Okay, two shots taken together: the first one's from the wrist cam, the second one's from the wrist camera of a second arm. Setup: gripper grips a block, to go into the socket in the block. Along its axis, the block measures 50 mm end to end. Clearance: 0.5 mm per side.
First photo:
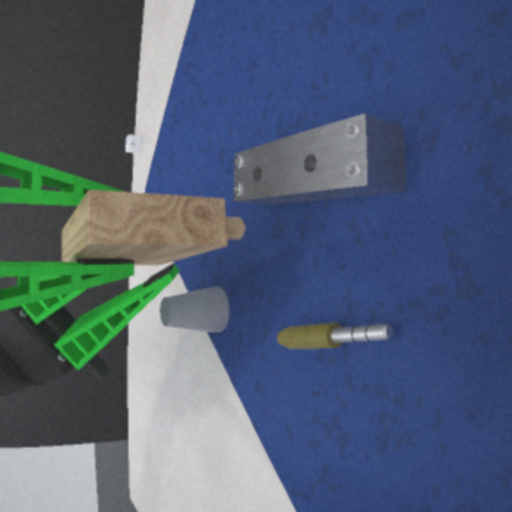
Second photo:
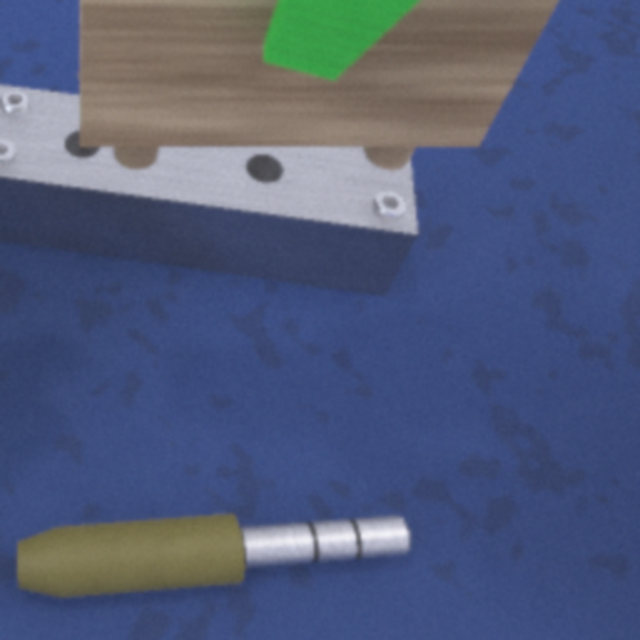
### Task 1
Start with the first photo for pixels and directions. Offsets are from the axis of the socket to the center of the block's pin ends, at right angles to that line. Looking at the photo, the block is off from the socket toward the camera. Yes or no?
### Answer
Yes

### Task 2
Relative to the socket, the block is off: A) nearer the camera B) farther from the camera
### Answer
A

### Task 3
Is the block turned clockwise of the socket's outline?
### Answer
No.

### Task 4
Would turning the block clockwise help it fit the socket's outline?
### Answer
Yes.

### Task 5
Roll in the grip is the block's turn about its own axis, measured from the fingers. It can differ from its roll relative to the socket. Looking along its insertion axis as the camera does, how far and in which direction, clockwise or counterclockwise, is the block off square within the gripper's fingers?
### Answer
It's 9.9° counterclockwise off square in the fingers.

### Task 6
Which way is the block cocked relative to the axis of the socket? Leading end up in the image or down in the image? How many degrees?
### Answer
up, 0.7°
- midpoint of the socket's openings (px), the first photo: (281,169)
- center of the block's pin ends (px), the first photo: (212,238)
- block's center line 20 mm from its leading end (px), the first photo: (159,236)
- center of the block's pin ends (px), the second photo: (261,154)
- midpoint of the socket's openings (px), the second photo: (172,156)
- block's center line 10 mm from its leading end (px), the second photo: (272,110)
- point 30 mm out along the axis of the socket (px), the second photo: (187,51)
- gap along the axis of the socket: 39.8 mm
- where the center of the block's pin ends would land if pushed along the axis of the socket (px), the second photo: (225,292)
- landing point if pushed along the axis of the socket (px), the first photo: (298,241)

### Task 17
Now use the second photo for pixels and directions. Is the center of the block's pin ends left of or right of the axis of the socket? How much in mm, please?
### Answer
right, 15.1 mm

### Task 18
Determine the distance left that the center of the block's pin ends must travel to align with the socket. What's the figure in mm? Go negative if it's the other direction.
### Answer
15.1
